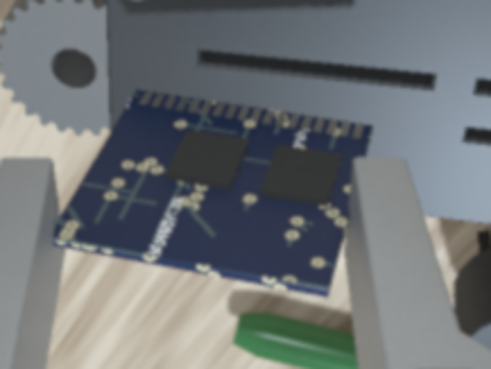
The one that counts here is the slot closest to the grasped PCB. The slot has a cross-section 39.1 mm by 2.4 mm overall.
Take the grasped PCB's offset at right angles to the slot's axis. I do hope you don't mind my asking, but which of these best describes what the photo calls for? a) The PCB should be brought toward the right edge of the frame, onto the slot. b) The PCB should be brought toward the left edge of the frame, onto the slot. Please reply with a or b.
a
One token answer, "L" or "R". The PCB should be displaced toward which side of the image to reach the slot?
R
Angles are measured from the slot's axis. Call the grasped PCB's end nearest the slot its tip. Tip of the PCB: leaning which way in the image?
Right
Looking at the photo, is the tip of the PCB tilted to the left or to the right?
To the right.
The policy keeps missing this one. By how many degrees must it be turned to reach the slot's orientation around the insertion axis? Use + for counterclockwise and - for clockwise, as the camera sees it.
-2.1°
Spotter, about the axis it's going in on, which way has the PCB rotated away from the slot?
Counterclockwise
